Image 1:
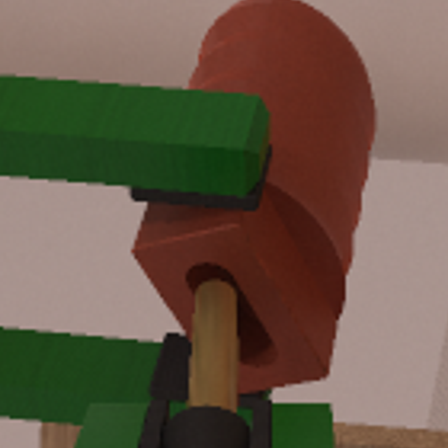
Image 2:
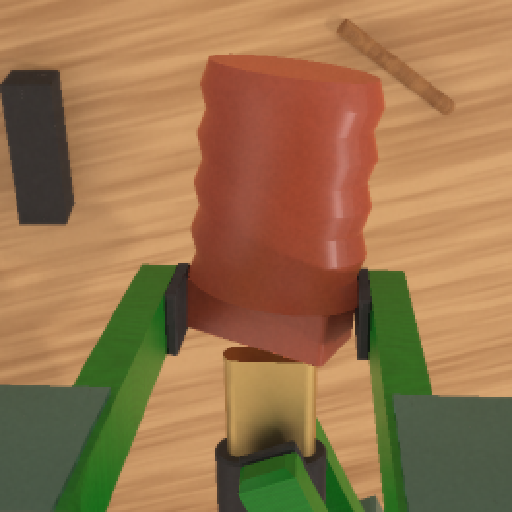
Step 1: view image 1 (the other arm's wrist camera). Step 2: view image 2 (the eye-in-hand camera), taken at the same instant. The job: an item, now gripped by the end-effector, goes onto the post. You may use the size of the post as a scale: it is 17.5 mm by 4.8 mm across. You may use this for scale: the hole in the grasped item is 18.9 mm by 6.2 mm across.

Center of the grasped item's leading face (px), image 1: [232, 317]
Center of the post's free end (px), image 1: [217, 335]
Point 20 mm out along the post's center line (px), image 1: [223, 234]
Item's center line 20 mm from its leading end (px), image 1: [259, 210]
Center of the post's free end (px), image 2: [270, 354]
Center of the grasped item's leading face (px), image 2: [268, 331]
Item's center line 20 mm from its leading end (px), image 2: [278, 229]
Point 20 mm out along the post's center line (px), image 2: [269, 260]
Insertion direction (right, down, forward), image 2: [-0.02, 0.89, 0.45]
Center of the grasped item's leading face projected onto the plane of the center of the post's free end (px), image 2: [268, 349]
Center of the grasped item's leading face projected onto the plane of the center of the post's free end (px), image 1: [232, 337]
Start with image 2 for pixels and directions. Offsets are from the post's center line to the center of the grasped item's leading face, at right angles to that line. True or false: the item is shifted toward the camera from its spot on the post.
False
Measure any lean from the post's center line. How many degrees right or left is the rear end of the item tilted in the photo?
5.4° right.
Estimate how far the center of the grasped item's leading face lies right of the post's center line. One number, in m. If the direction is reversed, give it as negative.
0.000
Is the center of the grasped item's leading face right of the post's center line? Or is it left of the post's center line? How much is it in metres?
0.000 m
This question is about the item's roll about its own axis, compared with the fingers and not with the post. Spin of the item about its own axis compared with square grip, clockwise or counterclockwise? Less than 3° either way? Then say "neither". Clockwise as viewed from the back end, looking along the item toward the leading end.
Clockwise
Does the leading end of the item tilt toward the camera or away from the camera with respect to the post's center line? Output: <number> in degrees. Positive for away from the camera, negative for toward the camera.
-8.5
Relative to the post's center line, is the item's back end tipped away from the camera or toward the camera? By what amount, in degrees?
8.5° away
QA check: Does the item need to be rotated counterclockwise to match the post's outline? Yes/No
Yes
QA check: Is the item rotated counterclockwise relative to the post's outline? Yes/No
No
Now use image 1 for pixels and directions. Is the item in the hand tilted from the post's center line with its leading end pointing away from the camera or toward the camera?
Away
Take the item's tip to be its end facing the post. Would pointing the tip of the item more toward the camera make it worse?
No
